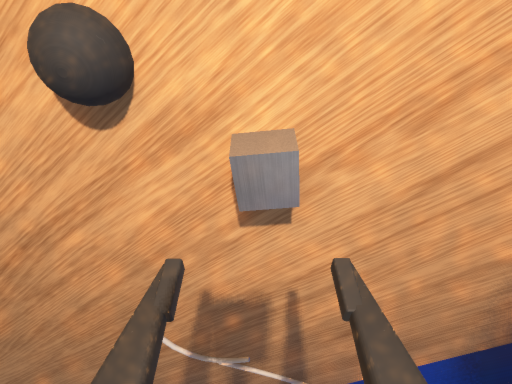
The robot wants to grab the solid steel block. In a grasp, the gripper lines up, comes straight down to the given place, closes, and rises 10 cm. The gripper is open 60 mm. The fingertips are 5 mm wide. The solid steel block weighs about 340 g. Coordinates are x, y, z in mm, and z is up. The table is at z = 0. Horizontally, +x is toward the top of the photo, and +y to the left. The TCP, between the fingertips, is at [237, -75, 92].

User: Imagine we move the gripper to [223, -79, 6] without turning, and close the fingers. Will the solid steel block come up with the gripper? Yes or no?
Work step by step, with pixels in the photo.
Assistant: Open fingertips: [218, 169] and [308, 169]
Their height above the table: 6 mm
Way in: clear.
The fingers overlap it by 20 mm from their tips.
Width at the pads: 39 mm
Once gripped, the pads press on it about 5° from head-on.
Weight: about 340 g
Center of mass: [266, 170], 4 mm horizontally from the middle of where it's gripped
The pads can hold that.
Answer: Yes

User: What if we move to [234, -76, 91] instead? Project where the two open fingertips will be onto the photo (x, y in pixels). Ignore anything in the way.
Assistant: [188, 268] and [333, 267]

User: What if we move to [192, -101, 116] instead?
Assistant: [249, 371] and [384, 371]
